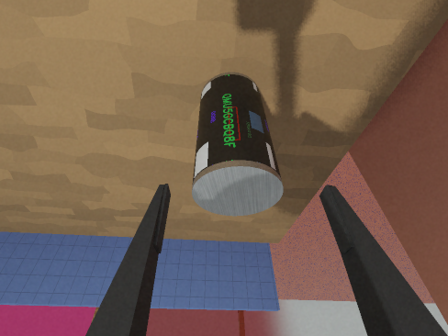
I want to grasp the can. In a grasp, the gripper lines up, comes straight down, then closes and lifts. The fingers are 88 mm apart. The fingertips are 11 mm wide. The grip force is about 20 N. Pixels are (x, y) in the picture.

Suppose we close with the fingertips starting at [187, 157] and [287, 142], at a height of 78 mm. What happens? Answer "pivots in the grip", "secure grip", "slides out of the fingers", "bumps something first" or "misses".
secure grip
